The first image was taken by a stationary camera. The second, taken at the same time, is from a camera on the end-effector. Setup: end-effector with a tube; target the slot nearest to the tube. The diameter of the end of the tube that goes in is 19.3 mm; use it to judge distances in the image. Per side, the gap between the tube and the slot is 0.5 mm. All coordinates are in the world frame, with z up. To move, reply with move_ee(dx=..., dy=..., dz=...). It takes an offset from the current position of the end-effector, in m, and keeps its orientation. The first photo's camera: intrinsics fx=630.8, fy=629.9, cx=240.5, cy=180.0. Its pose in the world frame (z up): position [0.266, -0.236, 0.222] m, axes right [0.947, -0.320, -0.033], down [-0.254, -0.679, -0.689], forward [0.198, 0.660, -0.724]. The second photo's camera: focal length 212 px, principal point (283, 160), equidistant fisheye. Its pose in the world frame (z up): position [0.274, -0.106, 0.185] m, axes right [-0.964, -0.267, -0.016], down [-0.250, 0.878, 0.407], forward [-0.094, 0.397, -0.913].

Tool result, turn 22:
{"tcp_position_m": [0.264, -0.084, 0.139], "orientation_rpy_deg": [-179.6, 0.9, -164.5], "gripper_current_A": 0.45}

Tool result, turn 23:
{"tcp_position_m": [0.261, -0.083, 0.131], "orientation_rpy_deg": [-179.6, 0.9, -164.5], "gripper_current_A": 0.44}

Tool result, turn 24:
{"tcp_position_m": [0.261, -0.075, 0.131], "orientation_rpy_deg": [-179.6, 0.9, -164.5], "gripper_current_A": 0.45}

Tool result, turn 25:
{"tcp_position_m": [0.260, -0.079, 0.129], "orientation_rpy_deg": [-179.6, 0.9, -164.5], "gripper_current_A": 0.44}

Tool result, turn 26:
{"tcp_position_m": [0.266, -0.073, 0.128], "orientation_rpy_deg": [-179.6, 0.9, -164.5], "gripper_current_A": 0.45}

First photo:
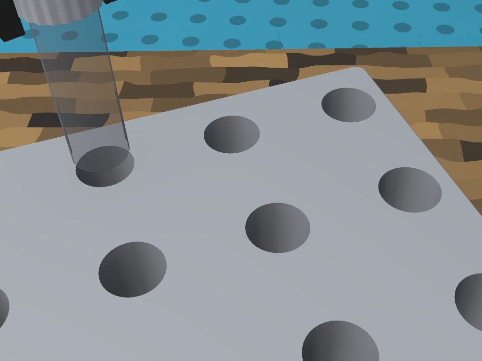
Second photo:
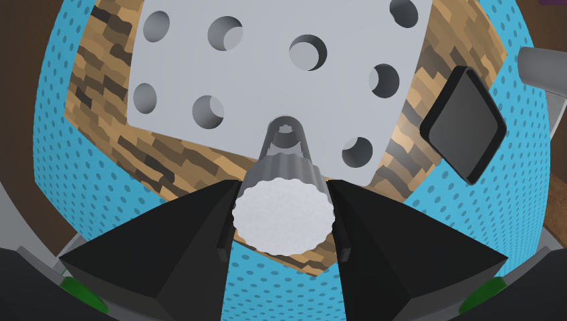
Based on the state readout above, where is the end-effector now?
[0.266, -0.073, 0.128]
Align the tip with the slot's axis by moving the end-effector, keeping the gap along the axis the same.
move_ee(dx=0.000, dy=0.002, dz=0.000)
